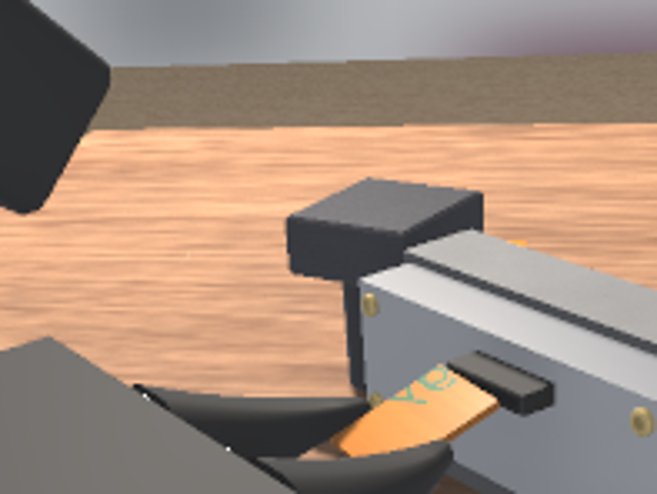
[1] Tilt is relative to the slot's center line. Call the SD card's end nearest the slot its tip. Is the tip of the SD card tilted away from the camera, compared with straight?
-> No
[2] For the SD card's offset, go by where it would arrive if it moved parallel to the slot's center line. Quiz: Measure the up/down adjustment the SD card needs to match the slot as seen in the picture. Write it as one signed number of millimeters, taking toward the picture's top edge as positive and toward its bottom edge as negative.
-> -1.8 mm
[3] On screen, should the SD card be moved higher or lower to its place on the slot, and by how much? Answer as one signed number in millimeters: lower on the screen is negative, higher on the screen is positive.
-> -1.8 mm
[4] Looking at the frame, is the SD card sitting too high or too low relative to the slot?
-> Too high
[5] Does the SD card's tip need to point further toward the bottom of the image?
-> Yes
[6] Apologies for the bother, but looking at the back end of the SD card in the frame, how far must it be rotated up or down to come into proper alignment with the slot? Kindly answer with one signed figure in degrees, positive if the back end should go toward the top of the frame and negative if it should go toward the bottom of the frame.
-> +13°
